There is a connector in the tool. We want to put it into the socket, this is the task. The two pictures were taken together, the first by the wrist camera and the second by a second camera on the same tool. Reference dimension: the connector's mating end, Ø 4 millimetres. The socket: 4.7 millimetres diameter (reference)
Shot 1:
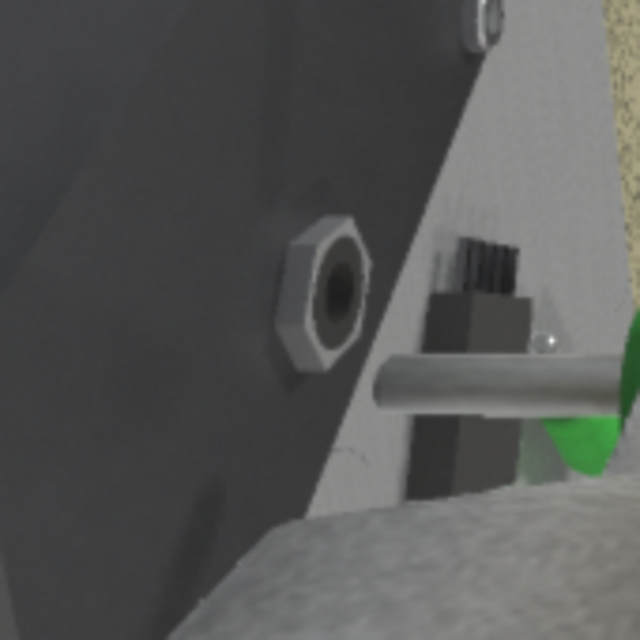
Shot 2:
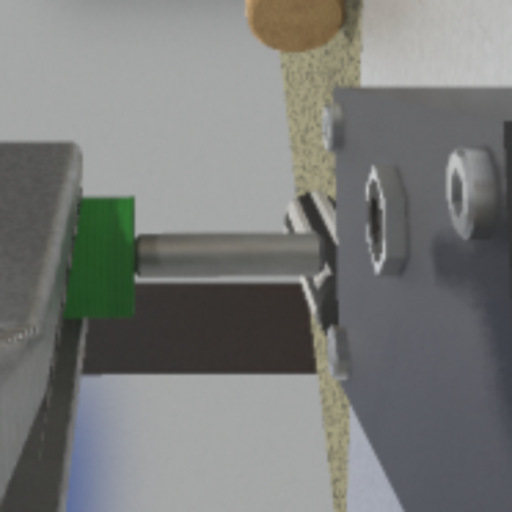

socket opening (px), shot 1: (339,292)
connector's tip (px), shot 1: (381,384)
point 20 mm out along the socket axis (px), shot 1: (605,292)
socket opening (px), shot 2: (375,220)
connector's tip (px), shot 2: (323,253)
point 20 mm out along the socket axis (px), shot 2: (182,220)
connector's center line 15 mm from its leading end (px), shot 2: (165,255)
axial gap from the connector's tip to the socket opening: 6.6 mm
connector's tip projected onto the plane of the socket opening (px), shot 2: (393,253)
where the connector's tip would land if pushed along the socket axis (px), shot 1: (286,384)
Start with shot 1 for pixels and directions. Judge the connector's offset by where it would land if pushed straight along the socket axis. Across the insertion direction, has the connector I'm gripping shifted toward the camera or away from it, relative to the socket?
It has shifted toward the camera.
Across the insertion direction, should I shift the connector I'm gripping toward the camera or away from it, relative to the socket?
I should shift it away from the camera.
